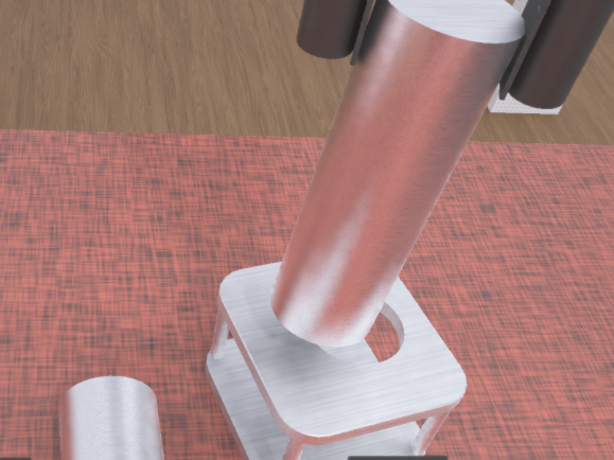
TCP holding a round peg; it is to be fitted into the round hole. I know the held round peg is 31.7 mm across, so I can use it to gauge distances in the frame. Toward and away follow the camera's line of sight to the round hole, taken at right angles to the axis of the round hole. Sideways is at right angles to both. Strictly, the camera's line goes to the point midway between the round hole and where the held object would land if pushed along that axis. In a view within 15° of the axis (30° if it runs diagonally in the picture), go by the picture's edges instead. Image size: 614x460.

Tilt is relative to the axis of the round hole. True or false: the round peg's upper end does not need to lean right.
true

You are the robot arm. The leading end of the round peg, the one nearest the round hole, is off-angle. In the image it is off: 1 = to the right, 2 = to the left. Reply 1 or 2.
2

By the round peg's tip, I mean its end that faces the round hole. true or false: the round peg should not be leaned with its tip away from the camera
false

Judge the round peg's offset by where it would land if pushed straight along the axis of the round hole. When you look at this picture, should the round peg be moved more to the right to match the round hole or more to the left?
right

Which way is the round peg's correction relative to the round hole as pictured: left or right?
Right

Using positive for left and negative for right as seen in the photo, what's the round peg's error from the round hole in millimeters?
+11.5 mm

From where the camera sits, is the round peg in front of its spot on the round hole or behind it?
in front
